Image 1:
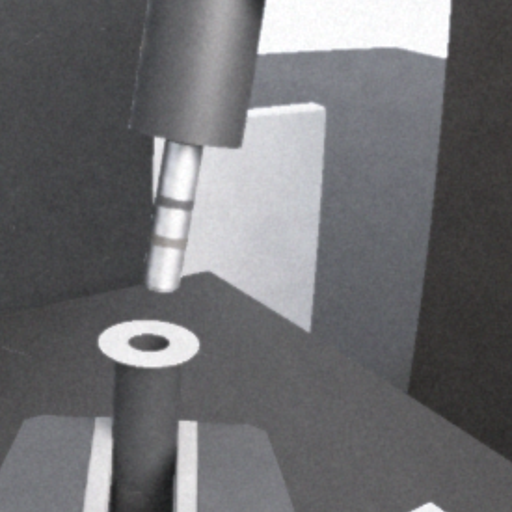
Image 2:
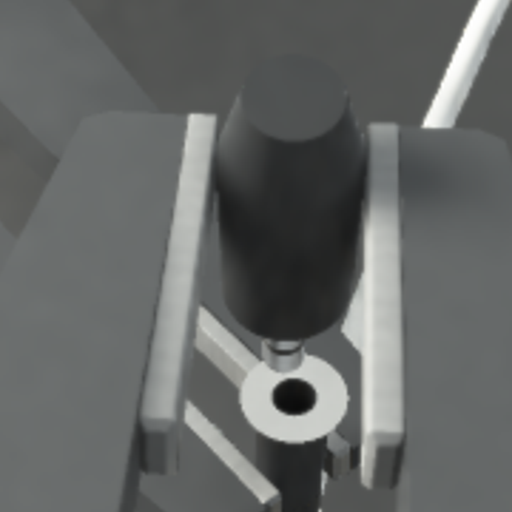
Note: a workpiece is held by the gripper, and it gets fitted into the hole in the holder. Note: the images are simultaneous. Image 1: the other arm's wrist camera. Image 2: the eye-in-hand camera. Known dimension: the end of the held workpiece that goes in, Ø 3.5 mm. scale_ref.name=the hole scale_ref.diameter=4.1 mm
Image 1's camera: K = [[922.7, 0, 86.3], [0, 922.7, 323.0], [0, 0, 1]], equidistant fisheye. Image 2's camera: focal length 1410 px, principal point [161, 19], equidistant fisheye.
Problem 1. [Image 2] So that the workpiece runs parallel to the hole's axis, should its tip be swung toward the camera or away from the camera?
toward
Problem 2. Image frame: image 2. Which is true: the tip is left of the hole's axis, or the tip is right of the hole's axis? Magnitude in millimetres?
1 mm left
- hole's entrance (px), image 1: [148, 342]
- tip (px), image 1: [159, 288]
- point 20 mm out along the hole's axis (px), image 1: [156, 135]
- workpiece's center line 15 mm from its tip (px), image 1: [187, 125]
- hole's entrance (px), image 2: [294, 397]
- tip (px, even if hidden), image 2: [283, 357]
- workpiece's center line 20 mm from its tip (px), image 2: [288, 244]
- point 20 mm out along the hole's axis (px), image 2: [303, 256]
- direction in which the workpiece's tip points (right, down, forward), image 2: [0.06, 0.62, 0.79]
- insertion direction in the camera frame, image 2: [0.04, 0.75, 0.66]
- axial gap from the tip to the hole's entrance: 6 mm
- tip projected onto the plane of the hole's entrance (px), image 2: [281, 395]
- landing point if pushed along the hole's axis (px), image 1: [156, 347]
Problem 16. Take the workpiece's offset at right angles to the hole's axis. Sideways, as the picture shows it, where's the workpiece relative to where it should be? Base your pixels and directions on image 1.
Too far right
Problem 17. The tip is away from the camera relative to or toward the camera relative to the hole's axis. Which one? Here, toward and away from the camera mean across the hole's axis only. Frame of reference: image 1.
toward
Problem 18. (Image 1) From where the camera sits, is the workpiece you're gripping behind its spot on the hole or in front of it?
In front
